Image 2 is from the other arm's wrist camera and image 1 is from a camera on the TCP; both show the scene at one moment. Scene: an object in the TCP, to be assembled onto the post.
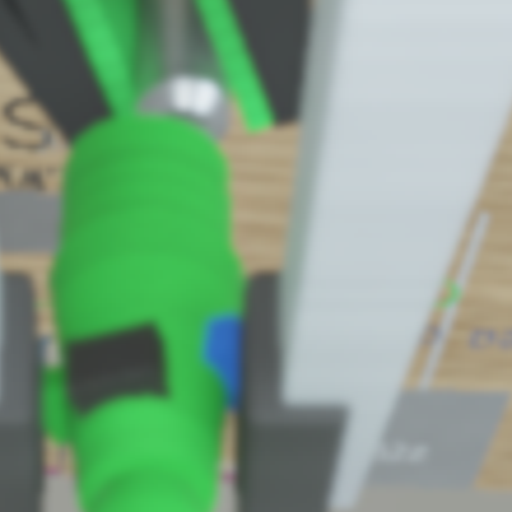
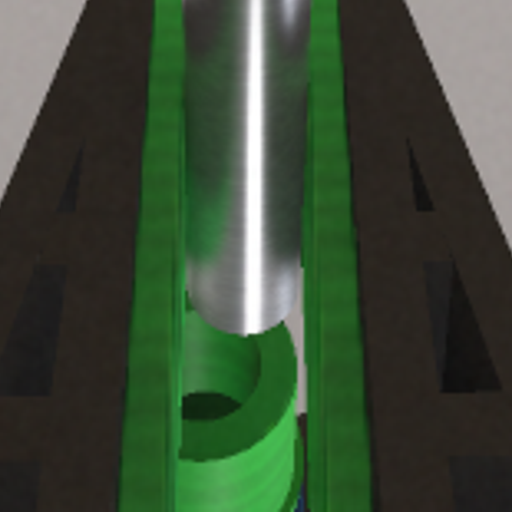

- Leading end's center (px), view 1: (145, 178)
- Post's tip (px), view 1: (183, 130)
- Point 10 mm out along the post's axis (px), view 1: (185, 216)
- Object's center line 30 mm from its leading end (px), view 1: (146, 475)
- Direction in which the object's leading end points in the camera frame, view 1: [0.00, -0.76, 0.65]
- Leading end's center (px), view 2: (202, 364)
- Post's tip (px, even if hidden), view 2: (243, 294)
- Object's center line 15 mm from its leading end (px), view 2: (204, 484)
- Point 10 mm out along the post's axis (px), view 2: (242, 380)
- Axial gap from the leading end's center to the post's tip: 6.0 mm
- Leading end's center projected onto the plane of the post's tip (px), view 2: (202, 311)
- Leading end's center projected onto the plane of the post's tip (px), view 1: (145, 127)

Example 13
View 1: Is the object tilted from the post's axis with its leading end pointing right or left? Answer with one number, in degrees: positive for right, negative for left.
0.0

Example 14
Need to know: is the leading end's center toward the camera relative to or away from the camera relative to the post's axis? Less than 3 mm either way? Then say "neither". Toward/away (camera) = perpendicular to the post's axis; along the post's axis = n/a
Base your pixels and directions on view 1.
neither

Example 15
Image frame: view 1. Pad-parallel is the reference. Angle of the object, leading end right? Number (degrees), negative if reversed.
0.0

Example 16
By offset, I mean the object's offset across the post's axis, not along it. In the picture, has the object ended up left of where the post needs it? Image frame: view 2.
Yes
